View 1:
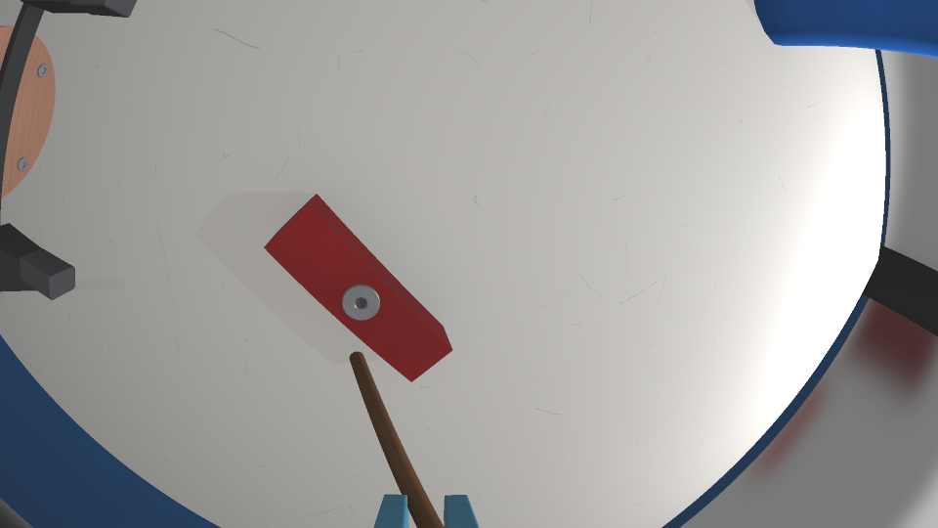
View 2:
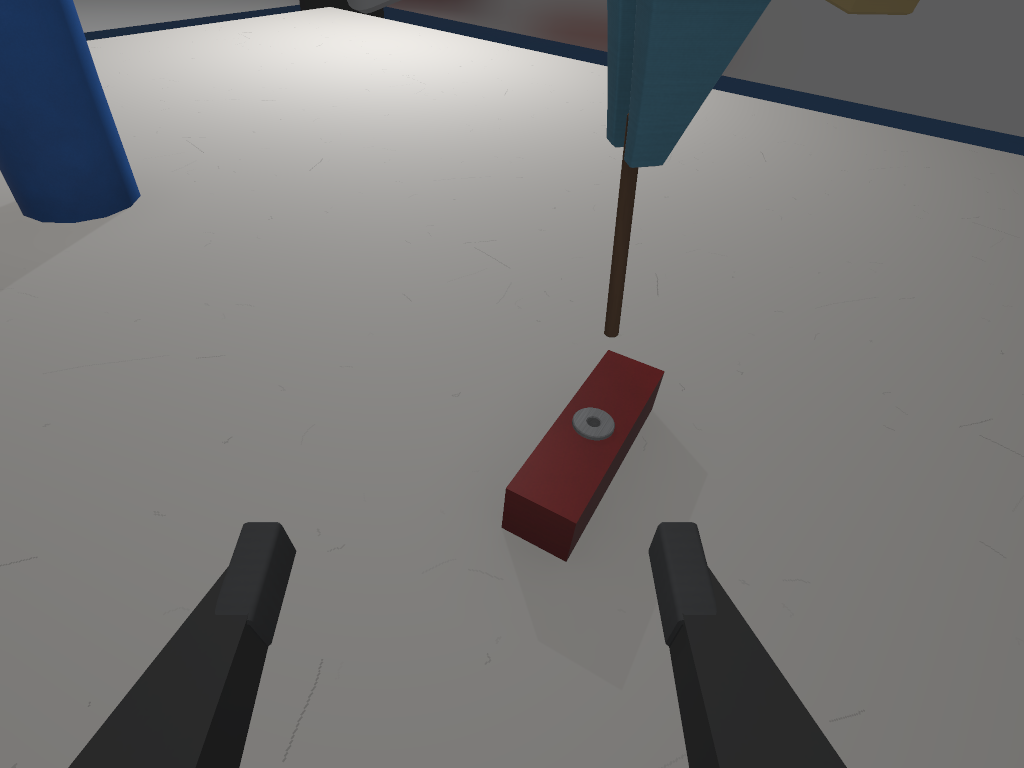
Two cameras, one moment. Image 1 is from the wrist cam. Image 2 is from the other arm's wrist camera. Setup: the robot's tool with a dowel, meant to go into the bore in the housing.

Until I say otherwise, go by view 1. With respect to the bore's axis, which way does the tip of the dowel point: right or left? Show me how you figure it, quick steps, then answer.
Tip at [356, 356]
50 mm back along its center line: [404, 474]
If it were straight, that would be at [359, 480]
The difference has a component of 45.4 px right
At about 4.47 px/mm, that's 45.4 / 4.47 = 10.2 mm
Its back end leans asin(10.2 / 50) = 12° that way, so its tip points left
=> left
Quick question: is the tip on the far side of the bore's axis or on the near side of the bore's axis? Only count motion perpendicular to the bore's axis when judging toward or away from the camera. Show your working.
View 1: tip at [356, 356], bore at [361, 303]
View 2: tip at [611, 335], bore at [593, 421]
Let g be the gap along the axis, d the offset away from view 1's camera, and s the offset to the right in view 1
s ≈ -1.5 mm
In view 1 it looks 17.5 mm out along the axis: 0.44 g + 0.9 d + 0.01 s = 17.5
In view 2 it looks 30.6 mm out along the axis: 0.72 g + 0.35 d + 0.59 s = 30.6
Solving: g = 45.0 mm, d = -2.5 mm
=> near side
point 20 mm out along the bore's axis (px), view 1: [360, 326]
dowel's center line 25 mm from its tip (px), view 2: [618, 265]
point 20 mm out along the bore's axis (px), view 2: [603, 384]
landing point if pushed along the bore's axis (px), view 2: [589, 425]
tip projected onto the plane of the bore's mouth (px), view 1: [357, 298]
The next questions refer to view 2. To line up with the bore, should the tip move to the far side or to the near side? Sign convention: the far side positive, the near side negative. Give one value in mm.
2.6
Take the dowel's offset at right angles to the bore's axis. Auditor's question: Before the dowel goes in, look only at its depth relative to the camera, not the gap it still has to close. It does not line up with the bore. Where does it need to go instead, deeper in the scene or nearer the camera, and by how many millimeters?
Deeper in the scene, 2.6 mm
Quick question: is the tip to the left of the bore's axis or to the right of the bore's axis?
left
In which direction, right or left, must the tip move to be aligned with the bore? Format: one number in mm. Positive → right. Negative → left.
1.3
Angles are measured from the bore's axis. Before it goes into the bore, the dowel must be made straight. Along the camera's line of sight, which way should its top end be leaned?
Toward the camera
